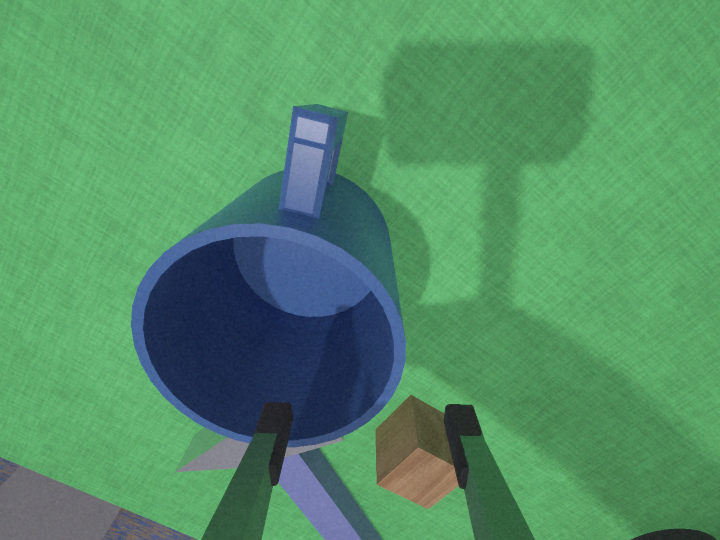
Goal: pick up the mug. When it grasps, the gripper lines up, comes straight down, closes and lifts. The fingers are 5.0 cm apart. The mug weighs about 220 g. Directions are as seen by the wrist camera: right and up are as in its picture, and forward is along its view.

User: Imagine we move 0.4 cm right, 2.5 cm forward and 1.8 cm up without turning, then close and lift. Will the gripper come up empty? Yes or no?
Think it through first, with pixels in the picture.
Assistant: Open fingertips: (315, 341) and (440, 342)
Their height above the table: 5.3 cm
Way in: clear.
The fingers overlap it by 3.0 cm from their tips.
Width at the pads: 0.7 cm
Once gripped, the pads press on it about 10° from head-on.
Weight: about 220 g
Center of mass: (300, 268), 4.1 cm horizontally from the middle of where it's gripped
The pads can hold that.
Answer: No

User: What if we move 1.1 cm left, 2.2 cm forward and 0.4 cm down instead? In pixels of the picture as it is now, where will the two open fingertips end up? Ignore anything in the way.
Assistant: (276, 399) and (404, 401)

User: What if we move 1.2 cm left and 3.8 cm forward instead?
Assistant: (282, 377) and (396, 378)

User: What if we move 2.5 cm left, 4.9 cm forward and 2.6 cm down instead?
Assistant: (258, 425) and (365, 427)

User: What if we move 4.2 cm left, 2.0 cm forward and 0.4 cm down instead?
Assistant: (195, 402) and (323, 403)

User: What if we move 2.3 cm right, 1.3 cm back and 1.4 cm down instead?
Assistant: (360, 474) and (530, 477)

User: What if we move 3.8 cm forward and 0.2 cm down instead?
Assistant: (309, 381) and (423, 383)

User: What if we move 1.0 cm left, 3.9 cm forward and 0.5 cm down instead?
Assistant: (286, 388) and (400, 389)
